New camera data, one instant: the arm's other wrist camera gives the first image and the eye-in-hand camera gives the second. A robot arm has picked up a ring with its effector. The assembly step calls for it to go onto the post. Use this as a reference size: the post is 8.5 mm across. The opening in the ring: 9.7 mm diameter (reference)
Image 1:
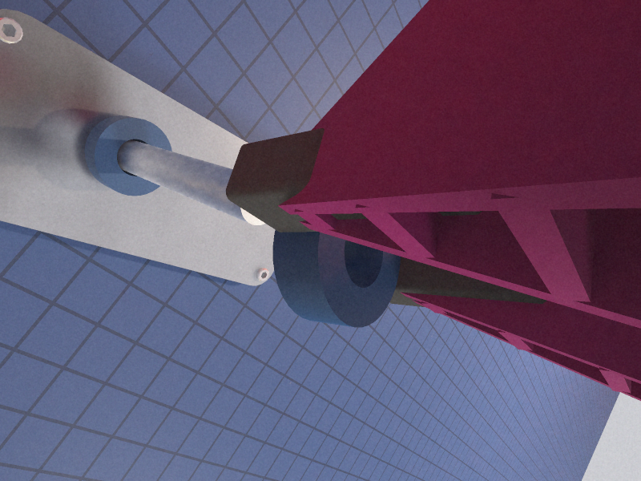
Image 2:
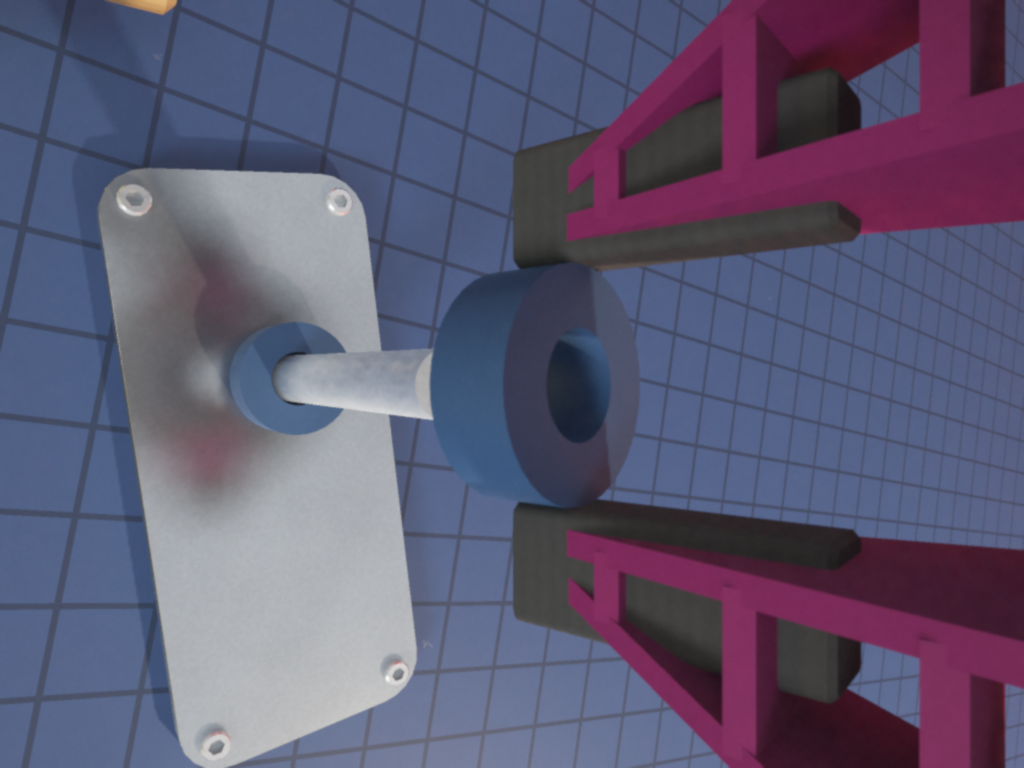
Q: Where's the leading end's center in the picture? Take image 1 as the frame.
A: (320, 251)
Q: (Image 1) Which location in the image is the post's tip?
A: (260, 202)
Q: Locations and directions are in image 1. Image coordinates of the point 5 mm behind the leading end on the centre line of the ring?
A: (347, 251)
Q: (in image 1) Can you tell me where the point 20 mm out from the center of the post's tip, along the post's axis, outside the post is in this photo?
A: (341, 231)
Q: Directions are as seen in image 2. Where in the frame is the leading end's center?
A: (508, 385)
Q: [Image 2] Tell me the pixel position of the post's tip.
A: (448, 384)
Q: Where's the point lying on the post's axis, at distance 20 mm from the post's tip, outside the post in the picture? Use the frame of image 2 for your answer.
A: (554, 389)
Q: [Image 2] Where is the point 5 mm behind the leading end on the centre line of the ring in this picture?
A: (552, 385)
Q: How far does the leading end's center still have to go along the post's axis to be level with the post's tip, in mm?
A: 18.4 mm
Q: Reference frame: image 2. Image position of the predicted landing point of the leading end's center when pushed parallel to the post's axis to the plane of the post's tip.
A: (416, 381)
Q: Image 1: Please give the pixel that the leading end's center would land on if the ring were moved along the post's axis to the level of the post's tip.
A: (248, 221)
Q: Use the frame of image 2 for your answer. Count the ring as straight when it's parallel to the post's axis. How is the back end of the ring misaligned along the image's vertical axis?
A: Tilted up
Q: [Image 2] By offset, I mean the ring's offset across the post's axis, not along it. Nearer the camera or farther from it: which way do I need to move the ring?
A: Farther from it.
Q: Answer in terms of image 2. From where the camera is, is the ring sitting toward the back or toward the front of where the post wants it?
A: front
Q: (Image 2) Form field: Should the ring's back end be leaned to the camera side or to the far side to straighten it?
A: The back end should be leaned 16.6° to the camera side.
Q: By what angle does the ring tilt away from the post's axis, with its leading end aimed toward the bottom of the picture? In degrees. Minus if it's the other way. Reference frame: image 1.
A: 16.6
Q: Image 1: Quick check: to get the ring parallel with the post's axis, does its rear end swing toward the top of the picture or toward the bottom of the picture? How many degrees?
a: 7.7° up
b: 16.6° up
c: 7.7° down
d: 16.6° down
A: d
